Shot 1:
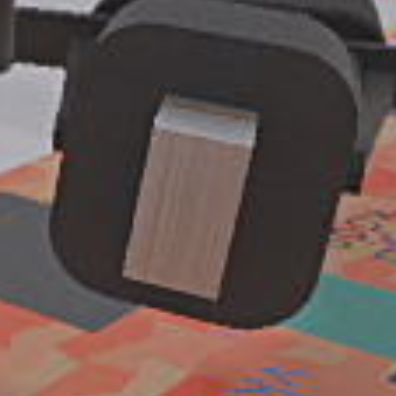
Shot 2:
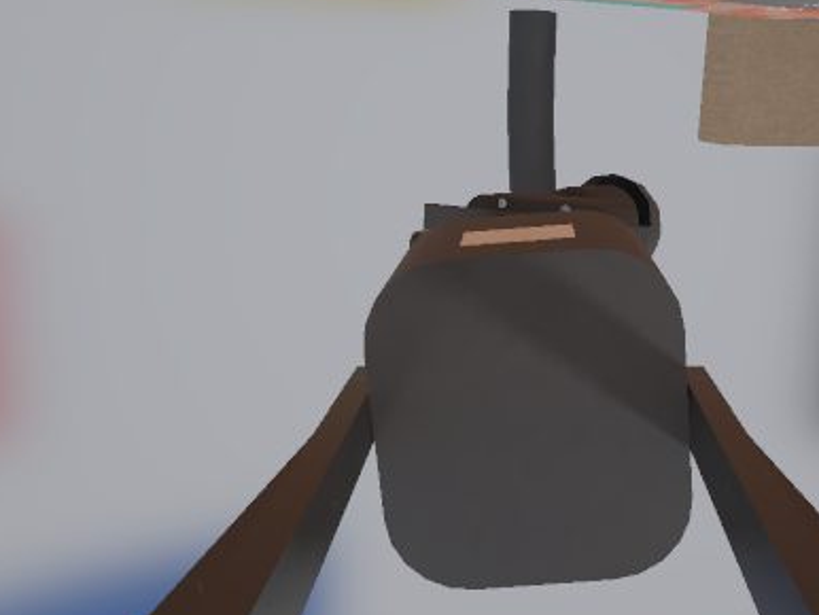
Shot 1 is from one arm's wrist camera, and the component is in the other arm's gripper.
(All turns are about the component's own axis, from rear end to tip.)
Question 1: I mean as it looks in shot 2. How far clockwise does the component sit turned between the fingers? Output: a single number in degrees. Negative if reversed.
-5
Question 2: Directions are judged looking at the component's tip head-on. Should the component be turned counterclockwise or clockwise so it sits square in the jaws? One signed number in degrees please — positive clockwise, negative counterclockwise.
-5
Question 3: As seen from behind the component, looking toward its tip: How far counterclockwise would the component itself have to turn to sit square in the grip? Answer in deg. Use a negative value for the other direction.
-5
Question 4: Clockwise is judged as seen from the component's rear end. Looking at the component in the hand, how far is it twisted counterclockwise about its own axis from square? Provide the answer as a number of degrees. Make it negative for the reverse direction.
5
